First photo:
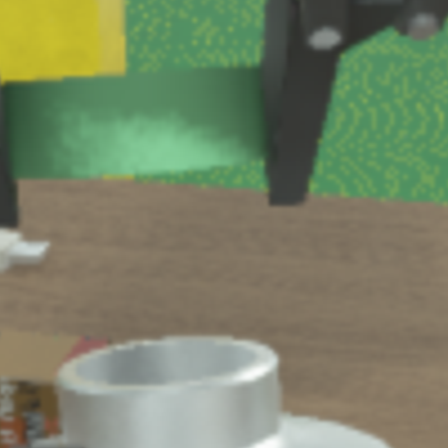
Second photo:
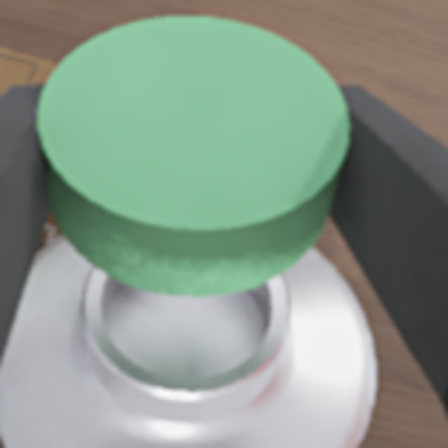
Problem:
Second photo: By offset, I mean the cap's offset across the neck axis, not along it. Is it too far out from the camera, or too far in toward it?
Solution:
Too far out from the camera, 2.1 mm.

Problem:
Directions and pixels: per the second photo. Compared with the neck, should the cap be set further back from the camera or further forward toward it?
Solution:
Further forward

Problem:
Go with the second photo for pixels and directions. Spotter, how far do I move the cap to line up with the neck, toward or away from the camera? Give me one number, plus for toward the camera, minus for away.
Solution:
+2.1 mm

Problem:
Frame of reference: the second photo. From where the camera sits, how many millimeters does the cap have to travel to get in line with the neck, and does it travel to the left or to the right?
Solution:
1.2 mm, to the right

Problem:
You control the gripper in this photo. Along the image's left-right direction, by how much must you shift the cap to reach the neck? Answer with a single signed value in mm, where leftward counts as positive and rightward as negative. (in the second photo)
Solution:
-1.2 mm

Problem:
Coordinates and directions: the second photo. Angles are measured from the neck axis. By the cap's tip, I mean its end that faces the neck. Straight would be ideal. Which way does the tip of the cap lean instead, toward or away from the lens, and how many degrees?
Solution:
Toward the lens, 3°

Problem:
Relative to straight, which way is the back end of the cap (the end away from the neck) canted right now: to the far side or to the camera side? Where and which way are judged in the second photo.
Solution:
Far side
